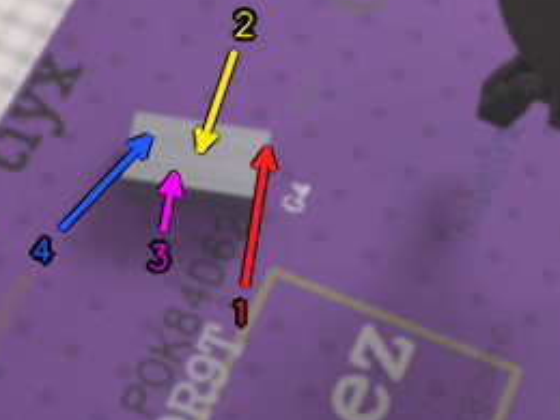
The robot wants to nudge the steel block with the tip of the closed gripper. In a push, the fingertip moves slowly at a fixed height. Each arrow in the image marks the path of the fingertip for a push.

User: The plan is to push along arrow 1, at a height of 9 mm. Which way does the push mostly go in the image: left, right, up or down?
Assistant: up

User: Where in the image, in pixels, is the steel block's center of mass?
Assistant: (195, 166)

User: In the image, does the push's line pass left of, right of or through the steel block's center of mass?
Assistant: Right of it

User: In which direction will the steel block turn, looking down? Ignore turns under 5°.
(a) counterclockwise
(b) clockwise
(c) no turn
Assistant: a
